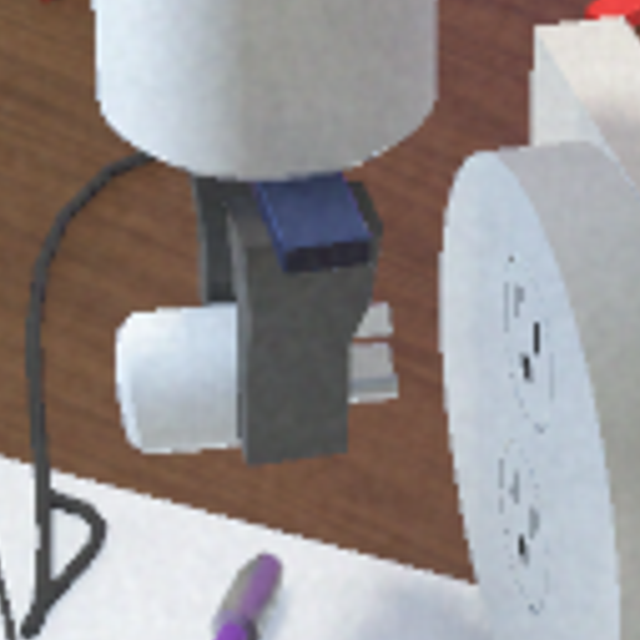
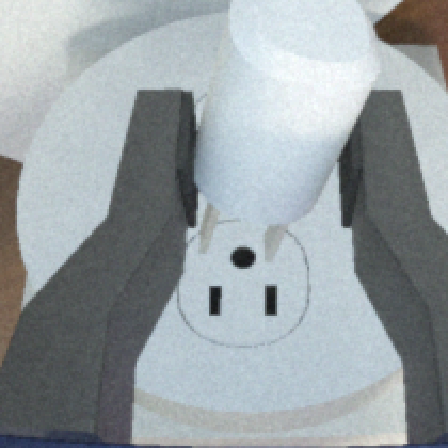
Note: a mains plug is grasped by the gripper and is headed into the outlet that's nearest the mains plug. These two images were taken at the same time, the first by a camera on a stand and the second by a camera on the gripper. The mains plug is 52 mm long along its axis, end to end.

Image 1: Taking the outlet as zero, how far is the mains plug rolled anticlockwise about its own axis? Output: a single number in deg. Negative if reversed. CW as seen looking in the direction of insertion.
-1

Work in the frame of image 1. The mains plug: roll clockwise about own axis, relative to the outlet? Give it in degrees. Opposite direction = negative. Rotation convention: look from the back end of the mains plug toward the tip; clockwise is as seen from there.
1

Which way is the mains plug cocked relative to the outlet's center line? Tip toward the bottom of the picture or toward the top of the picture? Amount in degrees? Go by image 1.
Down, 3 deg

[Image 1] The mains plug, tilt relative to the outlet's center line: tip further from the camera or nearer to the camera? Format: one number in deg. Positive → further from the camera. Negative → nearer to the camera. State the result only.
-16

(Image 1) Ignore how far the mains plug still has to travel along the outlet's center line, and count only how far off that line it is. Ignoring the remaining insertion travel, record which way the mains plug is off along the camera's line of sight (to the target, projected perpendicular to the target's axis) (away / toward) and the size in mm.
Toward, 0.8 mm

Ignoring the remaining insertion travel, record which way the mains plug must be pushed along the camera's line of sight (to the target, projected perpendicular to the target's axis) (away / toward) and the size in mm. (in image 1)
Away, 0.8 mm
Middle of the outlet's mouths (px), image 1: (527, 342)
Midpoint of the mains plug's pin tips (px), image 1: (394, 360)
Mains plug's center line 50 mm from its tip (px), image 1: (135, 384)
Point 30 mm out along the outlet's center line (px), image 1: (376, 363)
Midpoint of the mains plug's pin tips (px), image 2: (235, 224)
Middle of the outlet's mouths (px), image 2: (243, 280)
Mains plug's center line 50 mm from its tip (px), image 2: (307, 25)
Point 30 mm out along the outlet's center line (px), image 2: (238, 213)
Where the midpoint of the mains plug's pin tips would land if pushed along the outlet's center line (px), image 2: (240, 282)
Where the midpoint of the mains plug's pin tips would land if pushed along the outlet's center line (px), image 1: (528, 341)

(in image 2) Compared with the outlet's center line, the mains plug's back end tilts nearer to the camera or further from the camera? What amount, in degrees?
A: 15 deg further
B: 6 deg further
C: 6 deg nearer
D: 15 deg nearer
B

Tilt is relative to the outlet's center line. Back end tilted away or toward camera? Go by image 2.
away
